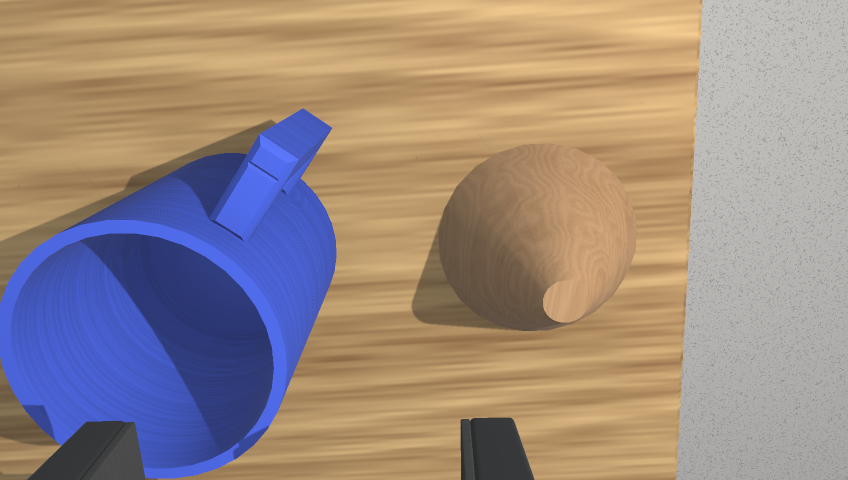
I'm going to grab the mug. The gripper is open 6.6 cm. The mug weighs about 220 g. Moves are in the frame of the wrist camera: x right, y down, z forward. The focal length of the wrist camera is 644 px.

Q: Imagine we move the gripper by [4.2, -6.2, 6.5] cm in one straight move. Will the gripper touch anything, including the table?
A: Yes
